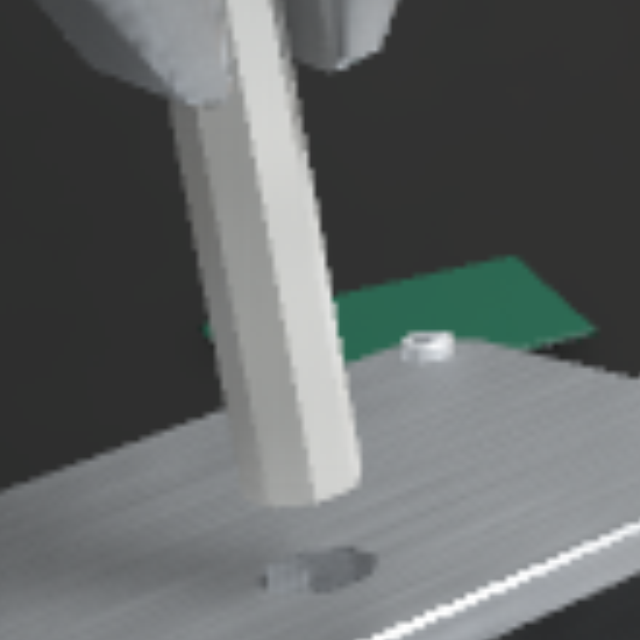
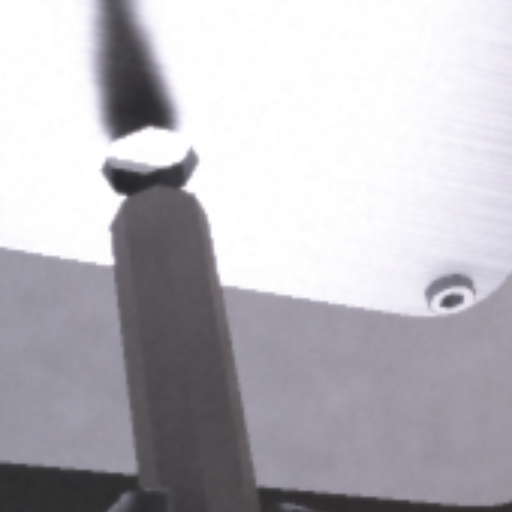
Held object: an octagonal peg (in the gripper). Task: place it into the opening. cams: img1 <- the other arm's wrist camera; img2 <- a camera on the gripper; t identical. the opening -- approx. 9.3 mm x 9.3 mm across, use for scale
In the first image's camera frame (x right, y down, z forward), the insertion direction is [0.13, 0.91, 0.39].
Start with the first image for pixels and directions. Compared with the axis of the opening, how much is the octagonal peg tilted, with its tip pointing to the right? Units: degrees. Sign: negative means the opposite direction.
0
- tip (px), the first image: [302, 485]
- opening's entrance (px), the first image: [317, 571]
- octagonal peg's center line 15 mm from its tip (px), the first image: [269, 299]
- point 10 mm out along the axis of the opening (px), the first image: [296, 451]
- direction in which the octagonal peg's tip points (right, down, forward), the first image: [0.14, 0.91, 0.39]
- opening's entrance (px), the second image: [150, 165]
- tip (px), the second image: [158, 220]
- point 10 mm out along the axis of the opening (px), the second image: [161, 242]
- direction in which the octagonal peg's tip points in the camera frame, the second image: [-0.03, -0.82, 0.57]
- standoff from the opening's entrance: 7.2 mm
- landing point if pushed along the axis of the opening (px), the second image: [150, 165]
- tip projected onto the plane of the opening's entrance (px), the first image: [317, 570]
